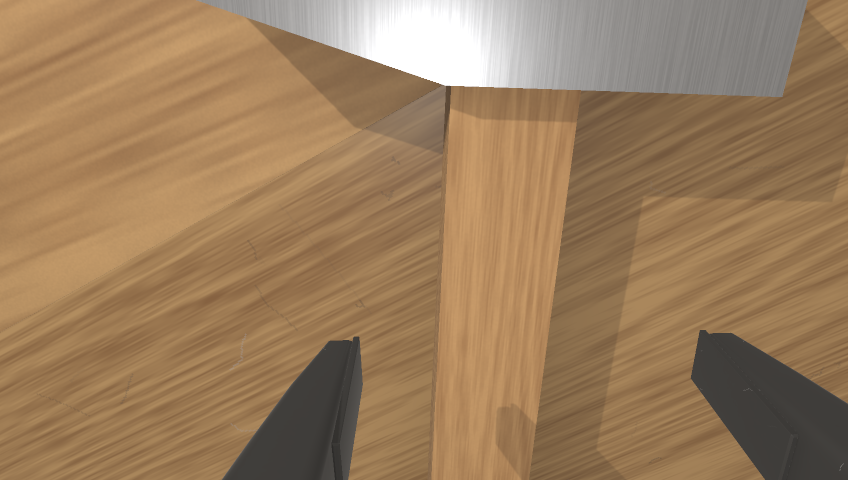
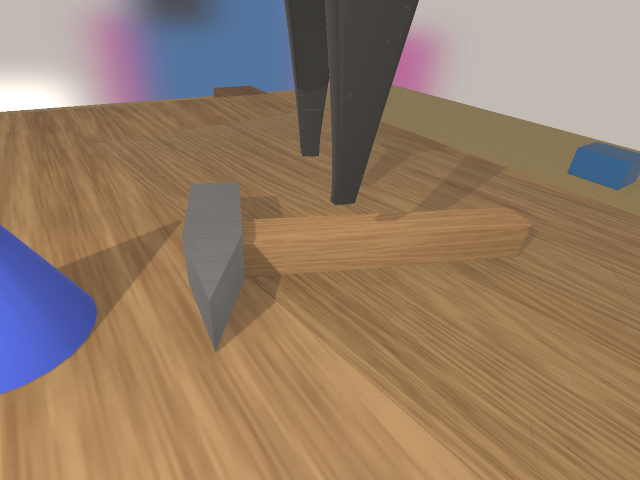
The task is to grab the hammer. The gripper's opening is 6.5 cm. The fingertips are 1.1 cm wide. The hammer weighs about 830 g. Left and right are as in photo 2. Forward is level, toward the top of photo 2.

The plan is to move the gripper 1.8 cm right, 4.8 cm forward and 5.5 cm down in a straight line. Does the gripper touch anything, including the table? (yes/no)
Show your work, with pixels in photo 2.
Path of the gripper's tip: [323, 176] to [342, 219]
Height above the table: 5.7 cm to 0.2 cm
After 4.6 cm, a finger hits the hammer at [343, 230].
Answer: yes
